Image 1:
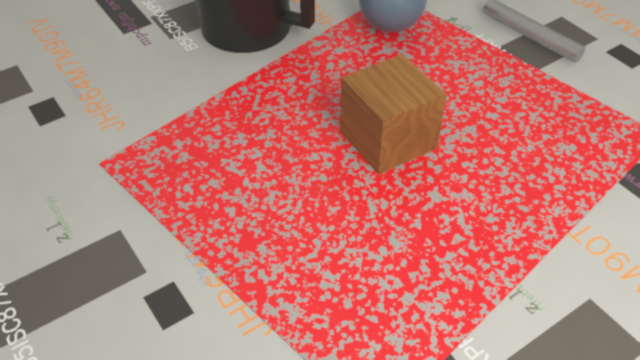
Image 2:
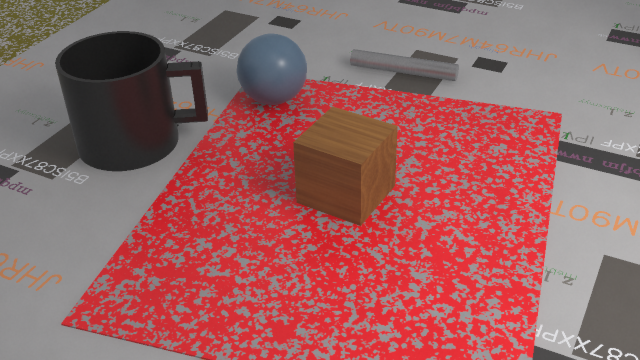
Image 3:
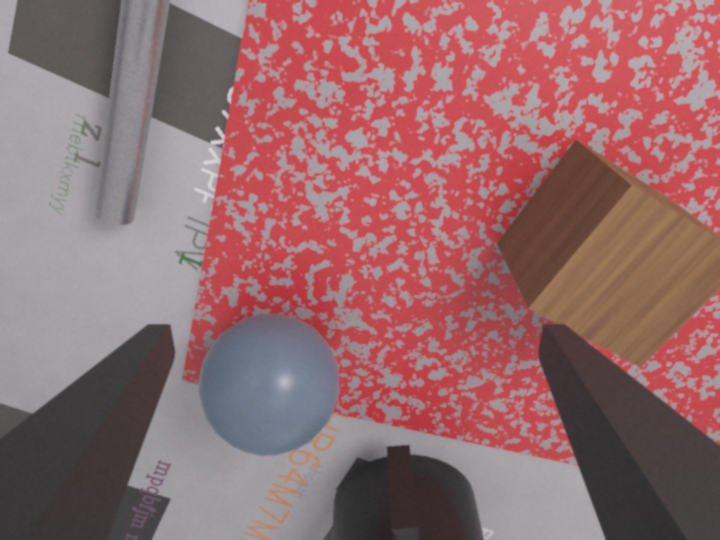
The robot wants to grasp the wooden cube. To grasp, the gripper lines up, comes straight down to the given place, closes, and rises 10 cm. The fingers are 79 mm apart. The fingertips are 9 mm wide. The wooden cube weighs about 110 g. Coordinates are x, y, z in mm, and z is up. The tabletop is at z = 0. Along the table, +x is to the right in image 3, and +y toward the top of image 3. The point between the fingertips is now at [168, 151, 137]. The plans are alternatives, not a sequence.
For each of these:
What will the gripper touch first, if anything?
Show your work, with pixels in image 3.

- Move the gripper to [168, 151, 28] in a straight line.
Path of the gripper's tip: [357, 338] to [357, 172]
Height above the table: 137 mm to 28 mm
Nothing is in the way.
Answer: Nothing

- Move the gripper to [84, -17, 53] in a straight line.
Path of the gripper's tip: [357, 338] to [183, 522]
Height above the table: 137 mm to 53 mm
Nothing is in the way.
Answer: Nothing
